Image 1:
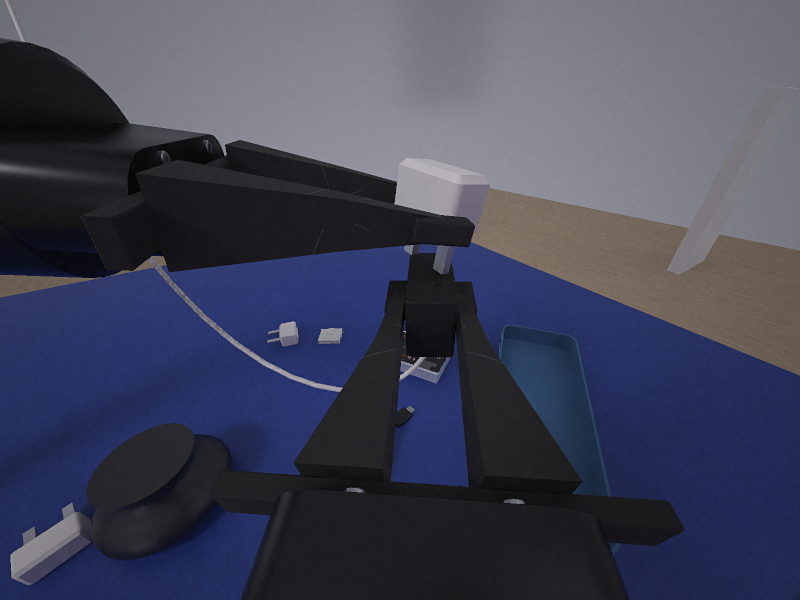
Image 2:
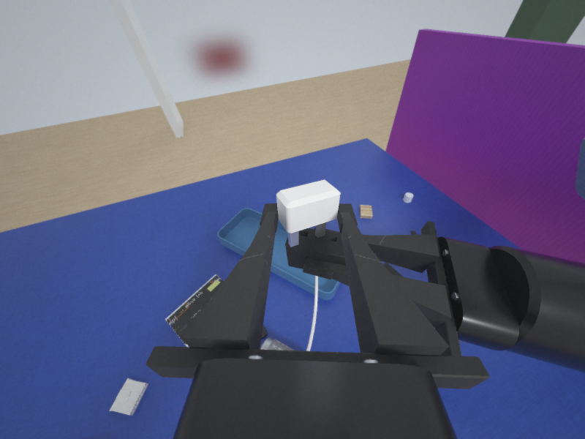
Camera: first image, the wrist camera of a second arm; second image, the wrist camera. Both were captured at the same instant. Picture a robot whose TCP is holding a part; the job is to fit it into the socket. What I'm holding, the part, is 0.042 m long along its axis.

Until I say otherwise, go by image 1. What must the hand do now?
Tilt the part's back end 9° left, pivoting on its leading end. Twist it 40° clockwise, as seen from its back end. Shift the part 7.1 mm right and 6.3 mm towards the camera. Then slide it straight in.
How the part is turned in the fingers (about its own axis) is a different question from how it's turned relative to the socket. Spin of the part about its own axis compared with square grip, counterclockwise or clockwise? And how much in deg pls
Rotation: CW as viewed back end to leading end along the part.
counterclockwise, 27°
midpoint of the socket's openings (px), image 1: (439,271)
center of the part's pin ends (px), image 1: (424,261)
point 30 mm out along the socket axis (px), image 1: (443,204)
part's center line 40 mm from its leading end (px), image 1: (442,171)
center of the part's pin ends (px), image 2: (307,240)
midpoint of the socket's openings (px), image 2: (317,235)
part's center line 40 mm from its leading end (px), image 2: (308,192)
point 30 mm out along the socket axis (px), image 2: (318,206)
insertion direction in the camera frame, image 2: [0.06, 0.66, 0.75]
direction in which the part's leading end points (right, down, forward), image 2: [0.02, 0.77, 0.63]
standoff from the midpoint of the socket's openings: 1.7 mm
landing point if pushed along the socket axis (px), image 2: (307,241)
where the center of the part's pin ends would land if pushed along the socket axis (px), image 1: (424,265)
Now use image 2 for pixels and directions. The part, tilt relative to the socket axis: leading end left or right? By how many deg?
left, 1°
